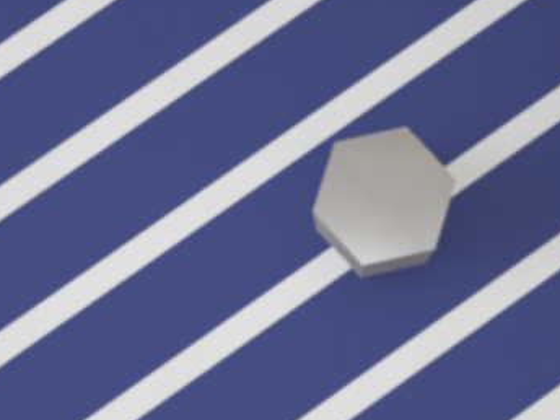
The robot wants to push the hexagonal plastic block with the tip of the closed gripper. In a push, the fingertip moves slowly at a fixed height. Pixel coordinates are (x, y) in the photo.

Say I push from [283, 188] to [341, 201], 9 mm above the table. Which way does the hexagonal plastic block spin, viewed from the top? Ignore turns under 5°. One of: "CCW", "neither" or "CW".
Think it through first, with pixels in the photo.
In the photo, it goes mostly right.
The center of mass is at [382, 206]. Projected to the push's height, it's at [381, 211].
The push's line passes through the center of mass.
Pushing right, through the center of mass, slides it with almost no turn.
Answer: neither
